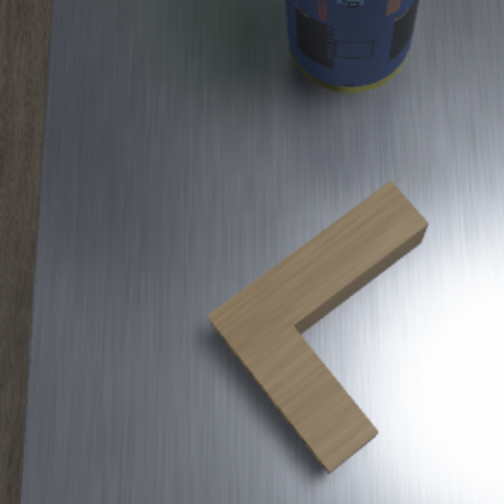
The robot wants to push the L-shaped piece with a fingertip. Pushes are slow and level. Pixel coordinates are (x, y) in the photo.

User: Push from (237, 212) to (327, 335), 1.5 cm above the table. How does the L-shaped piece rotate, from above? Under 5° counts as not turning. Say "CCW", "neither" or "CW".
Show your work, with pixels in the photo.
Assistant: In the photo, it goes mostly down.
The center of mass is at (316, 321).
The push's line passes through the center of mass.
Pushing down, through the center of mass, slides it with almost no turn.
Answer: neither
